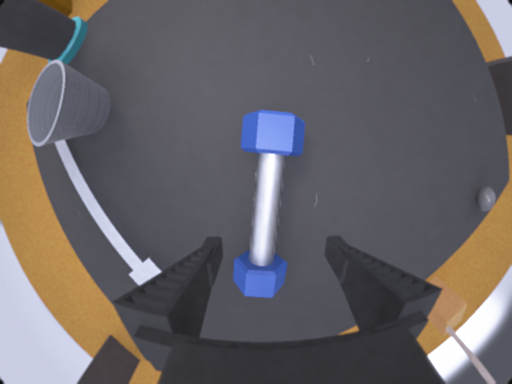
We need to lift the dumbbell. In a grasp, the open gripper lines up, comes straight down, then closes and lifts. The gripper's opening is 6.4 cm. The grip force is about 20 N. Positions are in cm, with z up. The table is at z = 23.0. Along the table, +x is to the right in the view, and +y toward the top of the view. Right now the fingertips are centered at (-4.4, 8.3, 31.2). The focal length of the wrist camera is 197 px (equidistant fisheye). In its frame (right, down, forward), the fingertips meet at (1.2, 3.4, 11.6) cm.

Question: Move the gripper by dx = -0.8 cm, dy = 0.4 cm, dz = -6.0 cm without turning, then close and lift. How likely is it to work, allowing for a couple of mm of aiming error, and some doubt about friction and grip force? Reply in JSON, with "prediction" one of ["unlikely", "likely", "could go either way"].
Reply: {"prediction": "could go either way"}
